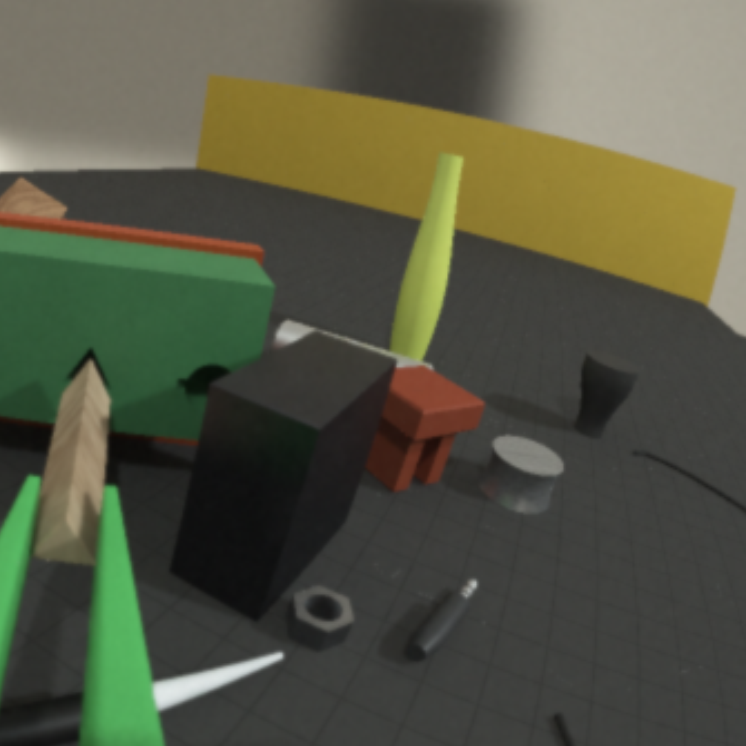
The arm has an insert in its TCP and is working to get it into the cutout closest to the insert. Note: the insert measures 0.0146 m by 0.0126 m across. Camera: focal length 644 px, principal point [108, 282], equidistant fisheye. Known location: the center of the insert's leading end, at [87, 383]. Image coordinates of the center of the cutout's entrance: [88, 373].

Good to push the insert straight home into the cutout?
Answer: Yes. It's lined up and straight, so push it straight in.
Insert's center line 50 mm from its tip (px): [74, 473]
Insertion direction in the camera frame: [0.03, -0.28, 0.96]
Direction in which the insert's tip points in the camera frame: [0.03, -0.28, 0.96]
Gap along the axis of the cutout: 7 mm
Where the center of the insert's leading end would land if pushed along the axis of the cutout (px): [89, 373]
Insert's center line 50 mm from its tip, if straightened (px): [74, 472]
